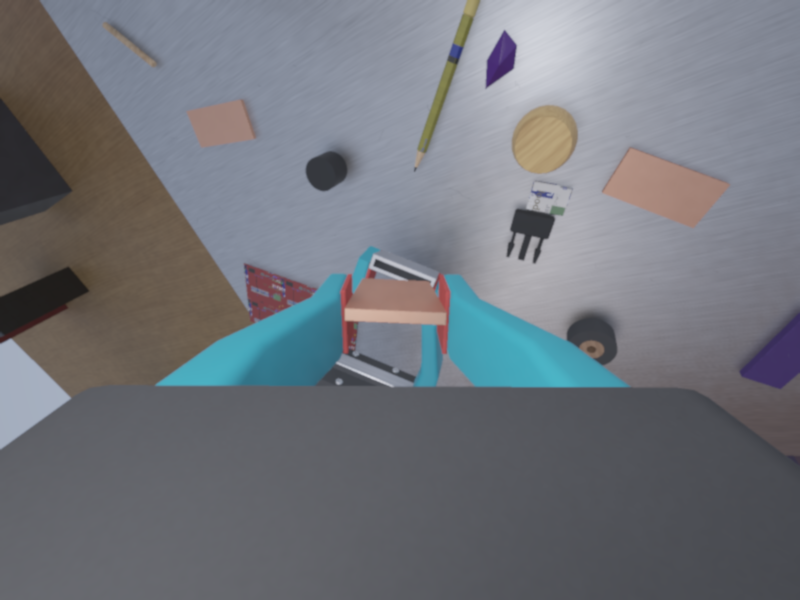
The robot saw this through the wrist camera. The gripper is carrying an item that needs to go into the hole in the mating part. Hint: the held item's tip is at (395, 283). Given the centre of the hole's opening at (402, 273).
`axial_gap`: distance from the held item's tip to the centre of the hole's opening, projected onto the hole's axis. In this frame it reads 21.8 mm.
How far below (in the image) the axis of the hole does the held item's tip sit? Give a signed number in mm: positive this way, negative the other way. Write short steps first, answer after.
Tip at (395, 283), hole at (402, 273)
Gap along the axis ≈ 21.8 mm
Pushed straight in, it lands at (401, 277)
Its miss has a component of 4.4 px toward the bottom of the picture
Scale that way ≈ 1.74 px/mm
Offset = 4.4 / 1.74 = 2.5 mm
Answer: 2.5
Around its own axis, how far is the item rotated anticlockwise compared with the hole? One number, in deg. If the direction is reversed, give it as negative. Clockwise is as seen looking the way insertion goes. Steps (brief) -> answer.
Across its tip, its midline runs from (362, 282) to (428, 285)
Matched to the hole, that would run from (364, 272) to (426, 295)
So it's rolled about 18° anticlockwise
Answer: 18
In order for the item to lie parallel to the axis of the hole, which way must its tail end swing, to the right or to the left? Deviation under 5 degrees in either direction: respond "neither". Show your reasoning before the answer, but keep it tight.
Tip at (395, 283)
50 mm back along its center line: (395, 304)
If it were straight, that would be at (375, 304)
The difference has a component of 20.1 px to the right
At about 2.56 px/mm, that's 20.1 / 2.56 = 7.9 mm
Its tail end leans asin(7.9 / 50) = 9° that way, so its tip points to the left
Answer: left
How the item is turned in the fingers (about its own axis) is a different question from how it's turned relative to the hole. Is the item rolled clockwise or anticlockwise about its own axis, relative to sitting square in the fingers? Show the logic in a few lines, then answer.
Across its tip, its midline runs from (362, 282) to (428, 285)
Square in the fingers, that would run from (362, 283) to (428, 284)
So it's rolled about 2° clockwise
Answer: clockwise
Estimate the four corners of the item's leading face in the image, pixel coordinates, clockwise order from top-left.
(362, 278), (429, 281), (428, 289), (362, 286)
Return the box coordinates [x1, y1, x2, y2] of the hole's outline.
[372, 258, 431, 288]
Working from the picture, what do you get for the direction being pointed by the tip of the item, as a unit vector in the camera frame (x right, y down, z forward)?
[-0.01, -0.20, 0.98]
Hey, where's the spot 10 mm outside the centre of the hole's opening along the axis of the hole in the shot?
(399, 275)
